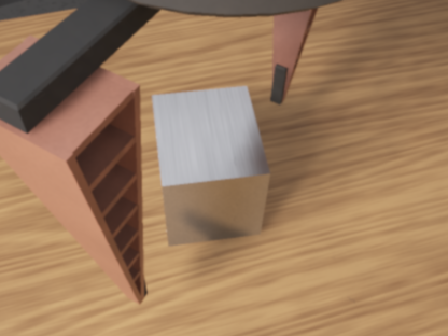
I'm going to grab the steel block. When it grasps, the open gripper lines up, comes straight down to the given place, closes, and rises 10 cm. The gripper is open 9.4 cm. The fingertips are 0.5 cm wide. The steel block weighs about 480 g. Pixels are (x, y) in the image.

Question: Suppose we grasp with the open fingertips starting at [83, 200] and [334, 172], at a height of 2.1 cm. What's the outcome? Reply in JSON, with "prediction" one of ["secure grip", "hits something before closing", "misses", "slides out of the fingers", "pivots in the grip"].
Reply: {"prediction": "secure grip"}
